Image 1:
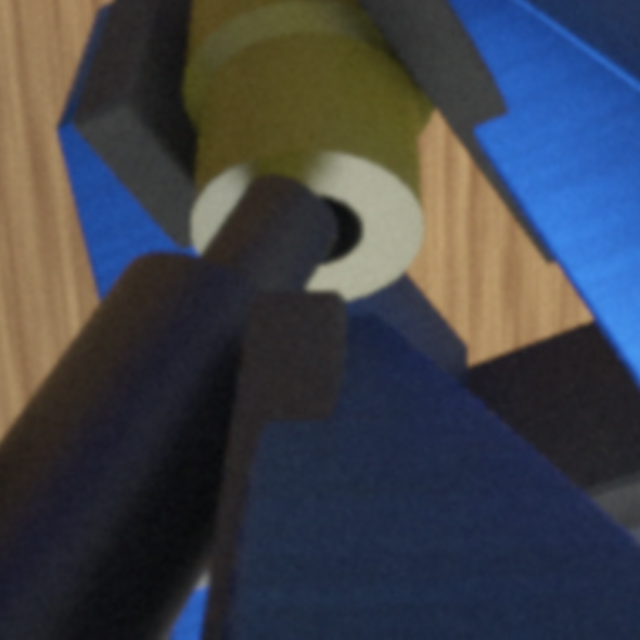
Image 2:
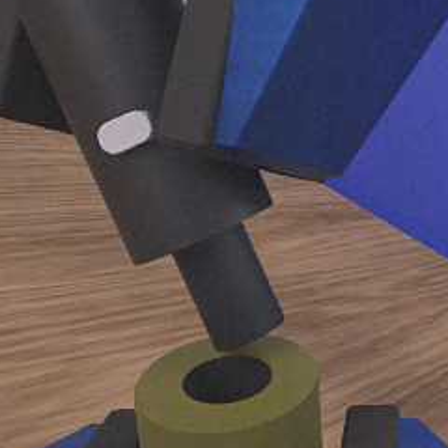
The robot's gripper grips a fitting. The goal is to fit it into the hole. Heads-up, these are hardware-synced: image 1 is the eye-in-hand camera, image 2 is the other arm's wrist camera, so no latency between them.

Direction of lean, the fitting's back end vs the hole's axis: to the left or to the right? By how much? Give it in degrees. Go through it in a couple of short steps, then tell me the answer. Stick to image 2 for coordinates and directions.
Leading end at (251, 334)
30 mm back along its center line: (113, 30)
If it were straight, that would be at (223, 4)
The difference has a component of 117.6 px to the left
At about 12.22 px/mm, that's 117.6 / 12.22 = 9.6 mm
Its back end leans asin(9.6 / 30) = 19° that way, so its leading end points to the right
=> left, 19°

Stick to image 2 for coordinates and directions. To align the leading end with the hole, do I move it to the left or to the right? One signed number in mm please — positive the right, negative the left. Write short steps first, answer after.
Leading end at (251, 334), hole at (227, 378)
Gap along the axis ≈ 1.9 mm
Pushed straight in, it lands at (252, 353)
Its miss has a component of 27.1 px to the right
Scale that way ≈ 11.46 px/mm
Offset = 27.1 / 11.46 = 2.4 mm
=> -2.4

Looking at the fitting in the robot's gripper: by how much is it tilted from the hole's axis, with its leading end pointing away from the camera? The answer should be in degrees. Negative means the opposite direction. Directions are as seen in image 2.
-18

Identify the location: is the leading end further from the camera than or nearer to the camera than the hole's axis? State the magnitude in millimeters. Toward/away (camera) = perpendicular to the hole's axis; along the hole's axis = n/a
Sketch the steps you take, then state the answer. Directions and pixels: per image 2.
Image 2: leading end at (251, 334), hole at (227, 378)
Image 1: leading end at (292, 210), hole at (307, 230)
Let g be the gap along the axis, d the offset away from image 2's camera, and s the offset to the right in image 2
s ≈ 2.4 mm
In image 2 it looks 3.5 mm out along the axis: 0.86 g + 0.52 d - 0.01 s = 3.5
In image 1 it looks -1.2 mm out along the axis: 0.77 g - 0.44 d - 0.46 s = -1.2
Solving: g = 1.9 mm, d = 3.6 mm
=> further, 3.6 mm
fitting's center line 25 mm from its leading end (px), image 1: (78, 542)
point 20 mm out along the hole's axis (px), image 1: (301, 505)
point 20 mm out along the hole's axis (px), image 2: (207, 161)
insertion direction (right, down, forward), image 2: [0.02, 0.95, 0.30]
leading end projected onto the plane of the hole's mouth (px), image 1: (293, 188)

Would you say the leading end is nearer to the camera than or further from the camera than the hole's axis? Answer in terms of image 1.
nearer

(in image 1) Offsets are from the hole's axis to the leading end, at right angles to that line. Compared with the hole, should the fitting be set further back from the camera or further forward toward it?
Further back
